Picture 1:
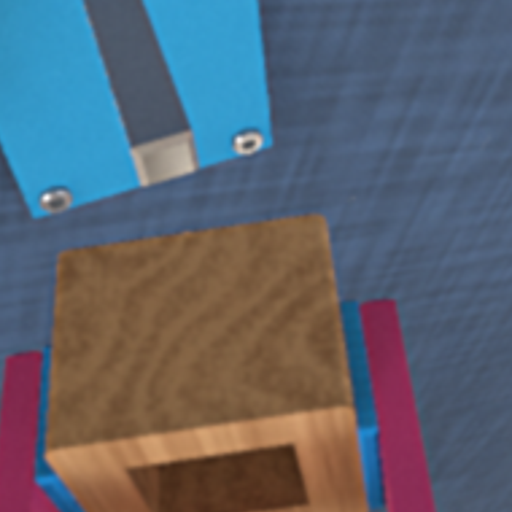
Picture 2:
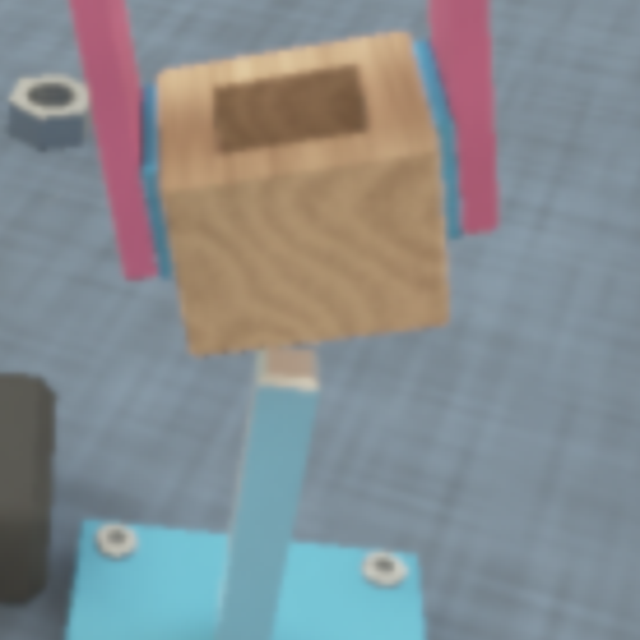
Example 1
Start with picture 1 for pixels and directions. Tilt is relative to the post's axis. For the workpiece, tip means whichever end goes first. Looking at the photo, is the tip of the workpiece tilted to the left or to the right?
To the right.

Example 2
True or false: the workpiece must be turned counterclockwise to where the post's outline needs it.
False

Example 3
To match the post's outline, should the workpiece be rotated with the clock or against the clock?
with

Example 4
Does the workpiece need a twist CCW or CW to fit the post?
It needs a 3° twist CW.

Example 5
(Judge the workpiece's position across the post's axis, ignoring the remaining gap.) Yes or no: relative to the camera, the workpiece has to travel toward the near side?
Yes

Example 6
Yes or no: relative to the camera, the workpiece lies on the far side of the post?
Yes

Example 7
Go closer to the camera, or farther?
Closer.

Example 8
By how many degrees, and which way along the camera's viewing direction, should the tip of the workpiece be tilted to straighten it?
3° toward the camera

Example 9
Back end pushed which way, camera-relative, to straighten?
Away from the camera.

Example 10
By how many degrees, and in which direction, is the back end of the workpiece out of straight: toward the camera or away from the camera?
3°, toward the camera
